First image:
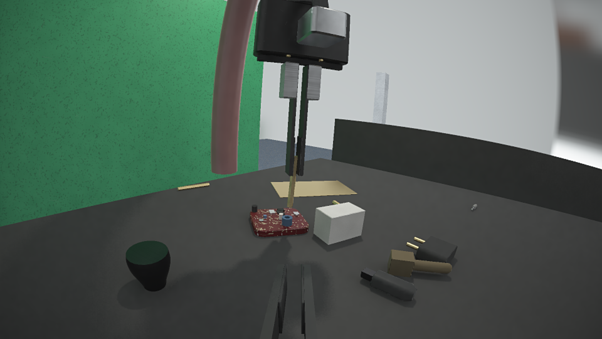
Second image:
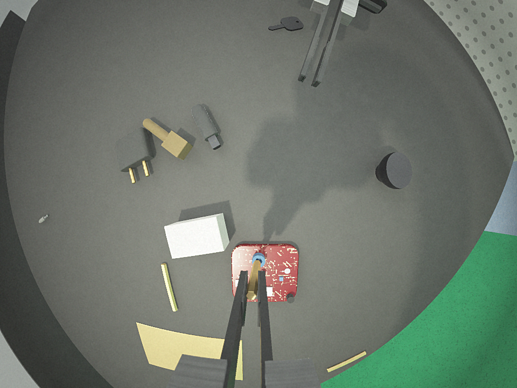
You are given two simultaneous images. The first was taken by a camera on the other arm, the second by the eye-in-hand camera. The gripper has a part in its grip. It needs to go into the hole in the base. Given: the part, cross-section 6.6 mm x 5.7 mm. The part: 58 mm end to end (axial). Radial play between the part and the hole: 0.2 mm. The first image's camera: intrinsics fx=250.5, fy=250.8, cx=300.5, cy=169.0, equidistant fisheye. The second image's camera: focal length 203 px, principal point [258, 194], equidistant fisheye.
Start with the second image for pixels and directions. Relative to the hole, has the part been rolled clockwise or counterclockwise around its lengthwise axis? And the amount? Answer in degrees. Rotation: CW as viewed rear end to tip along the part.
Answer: Hard to tell from this view: somewhere between 30 degrees clockwise and 5 degrees counterclockwise. I'd look again from closer, or from another side.
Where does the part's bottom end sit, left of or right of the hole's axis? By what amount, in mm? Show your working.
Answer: Tip at [257, 263], hole at [258, 261]
Gap along the axis ≈ 14.2 mm
Pushed straight in, it lands at [257, 258]
Its miss has a component of 1.4 px left
Scale that way ≈ 1.11 px/mm
Offset = 1.4 / 1.11 = 1.3 mm
Answer: left, 1.3 mm
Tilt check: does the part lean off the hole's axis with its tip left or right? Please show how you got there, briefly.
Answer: Tip at [257, 263]
50 mm back along its center line: [252, 290]
If it were straight, that would be at [256, 290]
The difference has a component of 4.4 px left
At about 1.68 px/mm, that's 4.4 / 1.68 = 2.6 mm
Its rear end leans asin(2.6 / 50) = 3° that way, so its tip points right
Answer: right
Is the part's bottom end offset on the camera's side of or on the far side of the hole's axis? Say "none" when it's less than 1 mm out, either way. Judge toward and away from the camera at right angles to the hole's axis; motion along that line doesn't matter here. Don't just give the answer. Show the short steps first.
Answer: The second image: tip at [257, 263], hole at [258, 261]
The first image: tip at [289, 206], hole at [287, 217]
Let g be the gap along the axis, d the offset away from the second image's camera, and s the offset to the right in the second image
s ≈ -1.3 mm
In the second image it looks 1.5 mm out along the axis: 0.32 g + 0.95 d + 0.01 s = 1.5
In the first image it looks 11.8 mm out along the axis: 0.91 g + 0.4 d - 0.12 s = 11.8
Solving: g = 14.2 mm, d = -3.2 mm
Answer: camera's side
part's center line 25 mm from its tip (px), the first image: [292, 185]
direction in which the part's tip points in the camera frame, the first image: [-0.12, 0.97, 0.22]
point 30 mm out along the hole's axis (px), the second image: [258, 274]
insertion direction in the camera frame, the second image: [0.00, 0.00, 1.00]
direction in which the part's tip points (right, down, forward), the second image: [0.05, 0.00, 1.00]
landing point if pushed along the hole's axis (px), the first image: [289, 218]
